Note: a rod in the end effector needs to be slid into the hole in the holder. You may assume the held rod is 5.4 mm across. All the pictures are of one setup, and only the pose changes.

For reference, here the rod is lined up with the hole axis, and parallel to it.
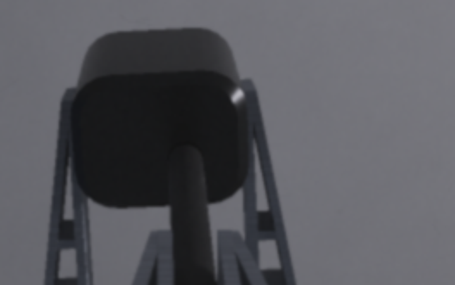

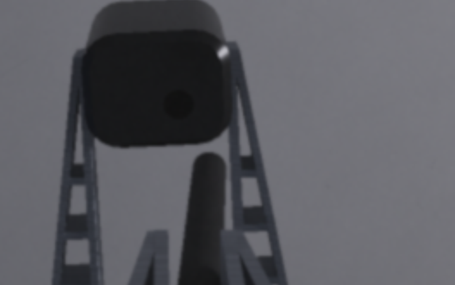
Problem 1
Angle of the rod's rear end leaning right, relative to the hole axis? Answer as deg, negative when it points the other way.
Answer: -5
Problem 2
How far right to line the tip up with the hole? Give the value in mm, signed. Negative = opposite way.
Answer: -4.3
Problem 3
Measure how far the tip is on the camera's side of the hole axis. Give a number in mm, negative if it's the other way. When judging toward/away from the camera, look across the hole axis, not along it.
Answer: -0.7
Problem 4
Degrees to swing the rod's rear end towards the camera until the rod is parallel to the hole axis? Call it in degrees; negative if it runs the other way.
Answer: -2
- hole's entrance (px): (178, 104)

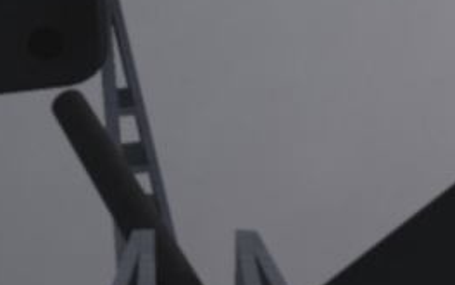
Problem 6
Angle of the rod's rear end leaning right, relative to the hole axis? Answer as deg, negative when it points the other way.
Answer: +13
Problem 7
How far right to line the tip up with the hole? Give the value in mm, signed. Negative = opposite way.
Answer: -1.6
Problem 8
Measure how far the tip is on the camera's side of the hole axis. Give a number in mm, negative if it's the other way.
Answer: -5.7
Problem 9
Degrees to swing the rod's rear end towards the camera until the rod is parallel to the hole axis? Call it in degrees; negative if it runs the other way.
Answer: +13
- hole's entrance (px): (45, 43)

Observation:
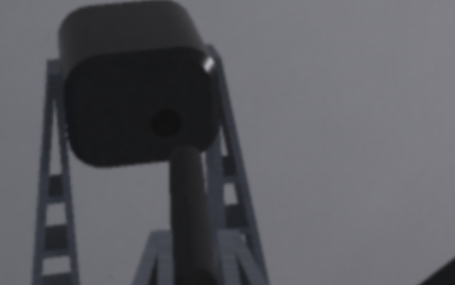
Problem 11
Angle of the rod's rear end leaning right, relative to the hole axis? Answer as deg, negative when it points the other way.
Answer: -6
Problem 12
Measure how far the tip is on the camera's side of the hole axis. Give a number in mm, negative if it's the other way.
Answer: +4.2
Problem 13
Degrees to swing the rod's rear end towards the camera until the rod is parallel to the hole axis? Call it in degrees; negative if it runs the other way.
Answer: -9
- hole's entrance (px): (166, 123)

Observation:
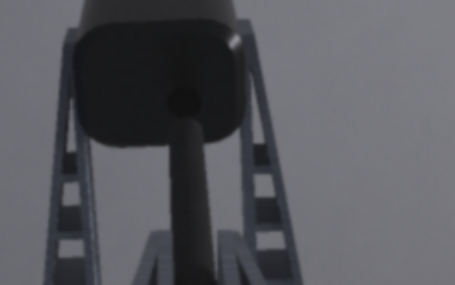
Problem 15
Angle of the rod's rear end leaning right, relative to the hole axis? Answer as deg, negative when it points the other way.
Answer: 0
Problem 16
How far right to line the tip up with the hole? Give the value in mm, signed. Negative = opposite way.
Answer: +0.1
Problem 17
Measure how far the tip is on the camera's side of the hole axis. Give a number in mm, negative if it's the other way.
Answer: -1.4
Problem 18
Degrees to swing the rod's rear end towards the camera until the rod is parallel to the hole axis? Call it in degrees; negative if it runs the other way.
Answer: 0
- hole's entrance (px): (184, 102)

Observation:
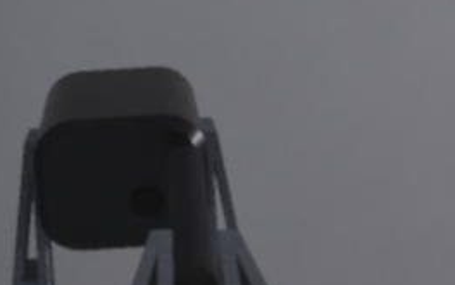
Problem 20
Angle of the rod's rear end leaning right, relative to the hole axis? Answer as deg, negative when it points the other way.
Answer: -2
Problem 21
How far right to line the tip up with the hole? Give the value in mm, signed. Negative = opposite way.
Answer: -6.8
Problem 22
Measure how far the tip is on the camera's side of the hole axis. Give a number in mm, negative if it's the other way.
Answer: +6.9
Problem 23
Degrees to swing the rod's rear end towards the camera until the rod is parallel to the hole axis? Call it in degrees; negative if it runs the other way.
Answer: 0
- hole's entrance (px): (147, 201)

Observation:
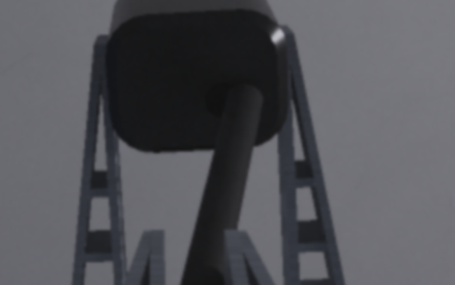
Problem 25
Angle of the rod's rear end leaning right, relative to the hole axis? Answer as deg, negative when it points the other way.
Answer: -16
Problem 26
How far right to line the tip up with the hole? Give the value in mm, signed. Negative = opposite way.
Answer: -3.4
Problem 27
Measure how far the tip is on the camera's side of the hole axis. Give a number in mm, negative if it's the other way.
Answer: +0.2
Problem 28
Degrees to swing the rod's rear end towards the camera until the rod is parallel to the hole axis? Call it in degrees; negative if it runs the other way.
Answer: +14
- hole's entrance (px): (223, 100)

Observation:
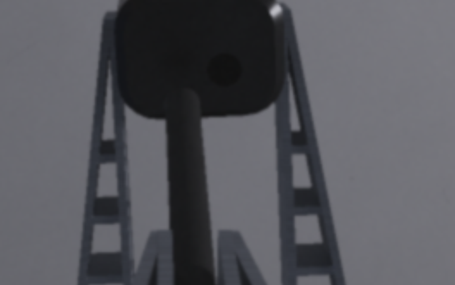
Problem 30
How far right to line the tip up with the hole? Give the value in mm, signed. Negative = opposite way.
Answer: +7.5
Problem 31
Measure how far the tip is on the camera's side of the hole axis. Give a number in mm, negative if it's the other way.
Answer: -0.5
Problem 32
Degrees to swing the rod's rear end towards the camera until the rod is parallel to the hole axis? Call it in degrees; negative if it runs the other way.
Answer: +16
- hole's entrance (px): (224, 69)
